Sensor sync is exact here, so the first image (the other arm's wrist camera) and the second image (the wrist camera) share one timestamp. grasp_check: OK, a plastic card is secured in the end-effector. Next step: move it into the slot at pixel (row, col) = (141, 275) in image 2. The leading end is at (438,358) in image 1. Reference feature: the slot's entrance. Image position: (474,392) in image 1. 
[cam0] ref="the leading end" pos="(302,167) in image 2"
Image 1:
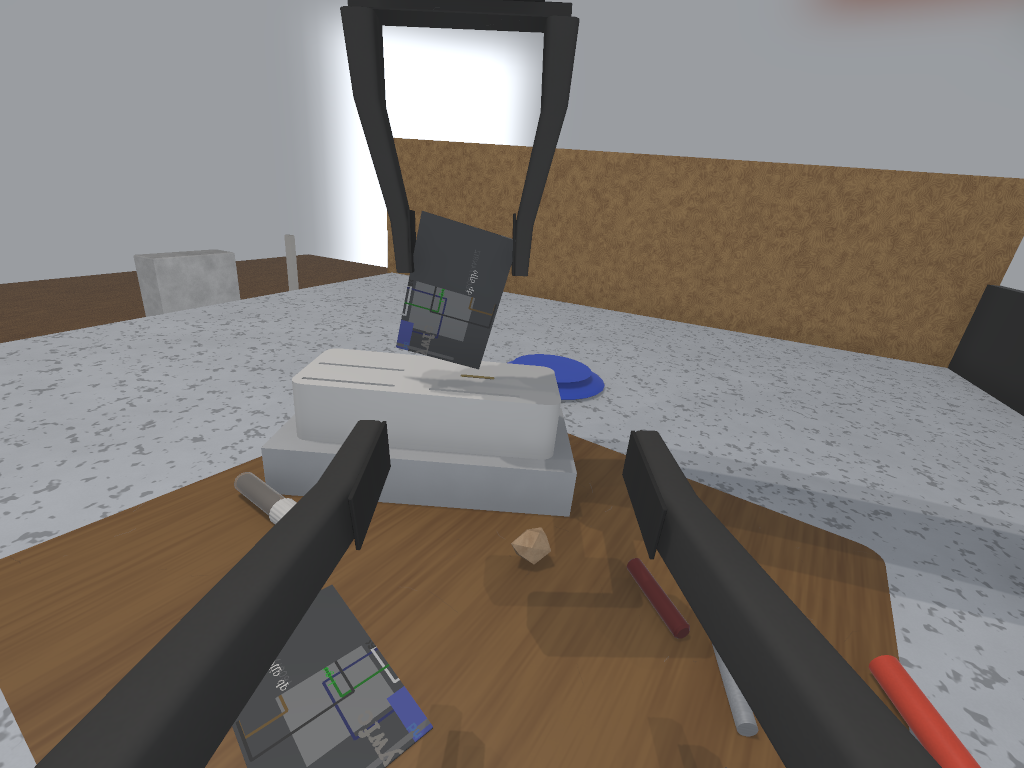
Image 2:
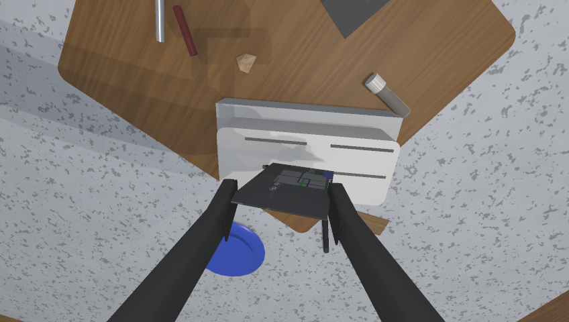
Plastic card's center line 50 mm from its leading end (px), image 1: (455,286)
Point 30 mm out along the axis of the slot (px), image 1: (477,346)
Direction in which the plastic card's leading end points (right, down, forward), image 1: [-0.29, 0.80, 0.52]
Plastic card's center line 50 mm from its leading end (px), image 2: (289,186)
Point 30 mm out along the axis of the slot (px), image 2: (272,154)
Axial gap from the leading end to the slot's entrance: 14 mm
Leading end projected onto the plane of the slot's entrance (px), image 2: (302,160)
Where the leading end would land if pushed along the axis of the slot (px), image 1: (437,379)

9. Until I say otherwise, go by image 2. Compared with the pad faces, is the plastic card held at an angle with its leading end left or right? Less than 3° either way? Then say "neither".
Right

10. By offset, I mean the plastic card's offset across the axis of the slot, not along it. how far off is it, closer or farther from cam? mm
farther, 16 mm

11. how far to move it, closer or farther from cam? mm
closer, 16 mm

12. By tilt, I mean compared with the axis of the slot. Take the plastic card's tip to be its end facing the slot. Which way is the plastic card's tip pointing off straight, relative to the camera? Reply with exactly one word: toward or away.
away

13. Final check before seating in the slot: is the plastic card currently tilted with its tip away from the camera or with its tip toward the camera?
It is tilted with its tip 10.1° away from the camera.

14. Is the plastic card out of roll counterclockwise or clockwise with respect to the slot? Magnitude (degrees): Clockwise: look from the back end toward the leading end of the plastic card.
Counterclockwise, 1.2°

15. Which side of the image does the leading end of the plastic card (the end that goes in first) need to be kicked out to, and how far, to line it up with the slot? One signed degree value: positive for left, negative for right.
11.9°

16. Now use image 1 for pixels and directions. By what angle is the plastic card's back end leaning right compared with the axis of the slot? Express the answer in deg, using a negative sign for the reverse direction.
10.6

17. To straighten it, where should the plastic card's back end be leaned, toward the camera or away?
It should be leaned away from the camera.

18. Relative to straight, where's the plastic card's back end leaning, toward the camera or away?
It's leaning toward the camera.
